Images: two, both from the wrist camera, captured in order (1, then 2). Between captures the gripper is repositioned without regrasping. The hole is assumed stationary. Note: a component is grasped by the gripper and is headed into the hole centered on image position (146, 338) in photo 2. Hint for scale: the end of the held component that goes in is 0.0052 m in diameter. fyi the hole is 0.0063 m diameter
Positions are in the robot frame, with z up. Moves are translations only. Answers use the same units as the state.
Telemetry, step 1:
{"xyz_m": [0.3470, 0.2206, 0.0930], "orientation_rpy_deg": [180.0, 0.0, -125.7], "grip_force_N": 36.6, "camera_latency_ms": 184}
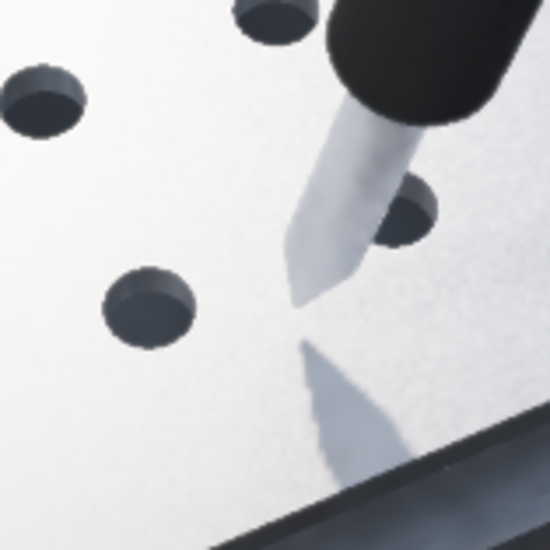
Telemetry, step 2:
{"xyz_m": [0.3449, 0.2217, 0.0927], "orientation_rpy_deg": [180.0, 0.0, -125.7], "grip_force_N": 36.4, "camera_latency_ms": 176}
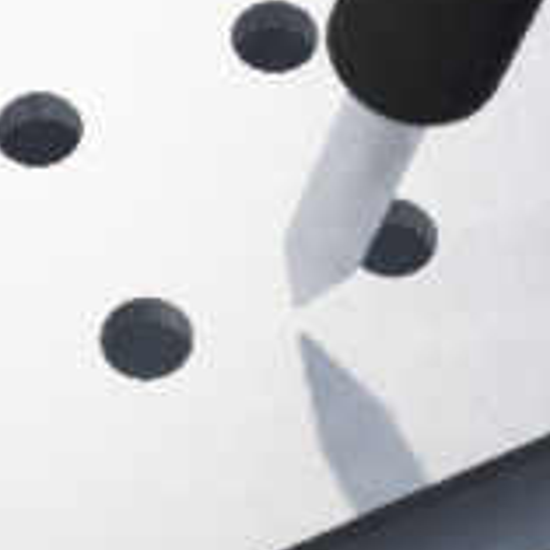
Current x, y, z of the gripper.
[0.3449, 0.2217, 0.0927]
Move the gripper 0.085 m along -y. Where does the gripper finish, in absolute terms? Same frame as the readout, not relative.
[0.3449, 0.1367, 0.0927]
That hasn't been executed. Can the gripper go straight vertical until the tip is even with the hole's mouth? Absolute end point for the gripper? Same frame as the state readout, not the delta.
[0.3449, 0.2217, 0.0909]
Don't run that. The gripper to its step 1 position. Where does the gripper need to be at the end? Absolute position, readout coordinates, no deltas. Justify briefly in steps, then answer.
Now at [0.3449, 0.2217, 0.0927]
Move by [0.0021, -0.0011, 0.0003]
x: 0.3449 + 0.0021 = 0.3470
y: 0.2217 - 0.0011 = 0.2206
z: 0.0927 + 0.0003 = 0.0930
=> [0.3470, 0.2206, 0.0930]
